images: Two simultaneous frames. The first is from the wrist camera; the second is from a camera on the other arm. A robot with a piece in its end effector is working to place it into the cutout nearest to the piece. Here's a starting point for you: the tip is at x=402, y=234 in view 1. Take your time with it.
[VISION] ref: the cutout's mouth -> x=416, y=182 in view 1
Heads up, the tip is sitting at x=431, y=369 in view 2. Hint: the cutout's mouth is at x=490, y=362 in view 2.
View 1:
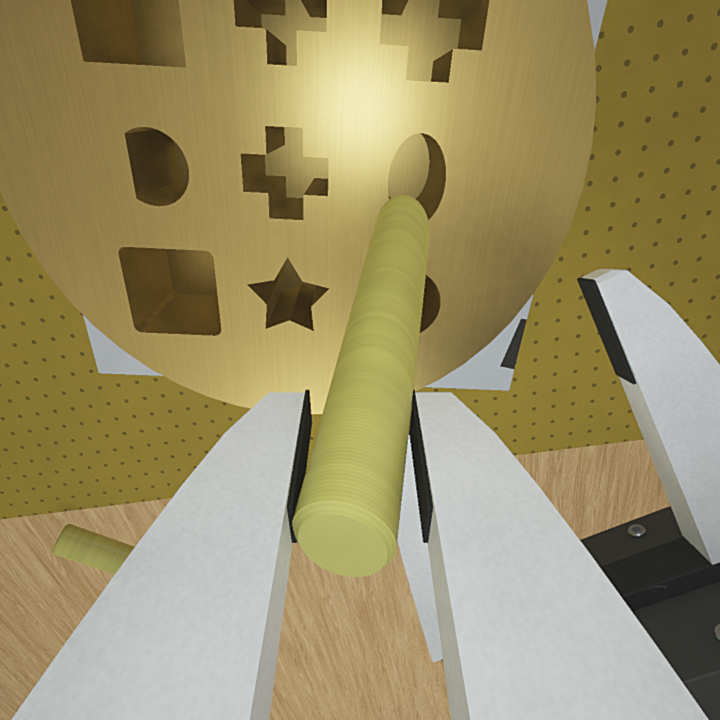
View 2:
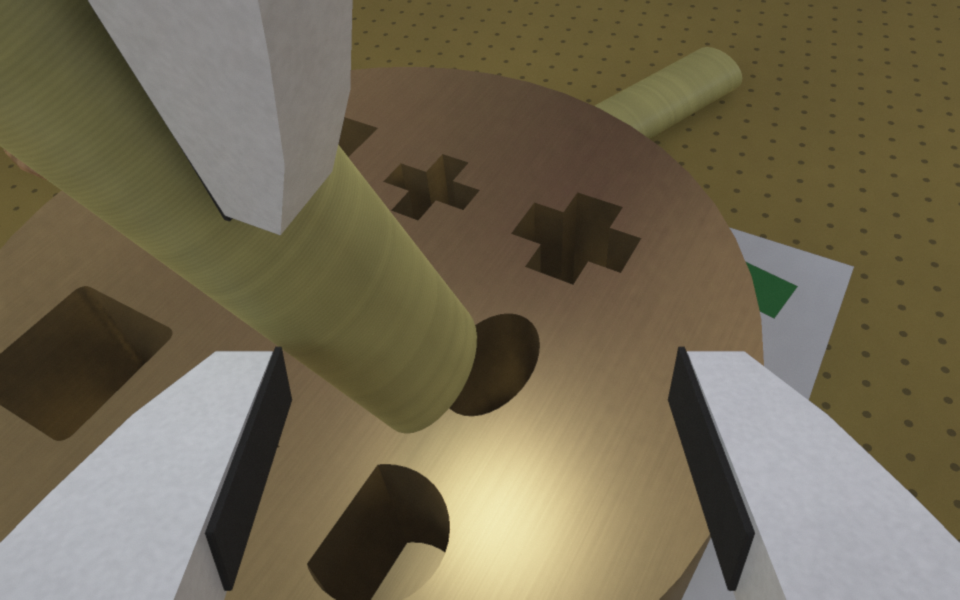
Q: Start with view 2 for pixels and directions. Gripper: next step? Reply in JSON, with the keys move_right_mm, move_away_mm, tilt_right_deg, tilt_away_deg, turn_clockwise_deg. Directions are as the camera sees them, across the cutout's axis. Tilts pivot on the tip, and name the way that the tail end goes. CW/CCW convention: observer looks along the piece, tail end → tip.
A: {"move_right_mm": 10.9, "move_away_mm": 7.4, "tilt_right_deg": 17, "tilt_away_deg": 8, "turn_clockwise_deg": 3}

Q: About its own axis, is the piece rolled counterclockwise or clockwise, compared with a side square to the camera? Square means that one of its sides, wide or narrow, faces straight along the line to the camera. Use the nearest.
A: Counterclockwise
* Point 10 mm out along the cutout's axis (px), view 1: x=420, y=187
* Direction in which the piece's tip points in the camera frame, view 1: [0.16, -0.71, 0.69]
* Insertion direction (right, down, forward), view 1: [0.00, -0.49, 0.87]
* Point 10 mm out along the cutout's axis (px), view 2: x=487, y=330
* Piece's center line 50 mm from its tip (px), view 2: x=265, y=207
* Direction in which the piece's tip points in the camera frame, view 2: [0.33, 0.46, 0.82]
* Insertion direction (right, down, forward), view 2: [0.07, 0.64, 0.77]
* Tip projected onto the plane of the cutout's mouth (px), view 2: x=438, y=403
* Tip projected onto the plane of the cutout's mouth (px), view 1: x=399, y=225
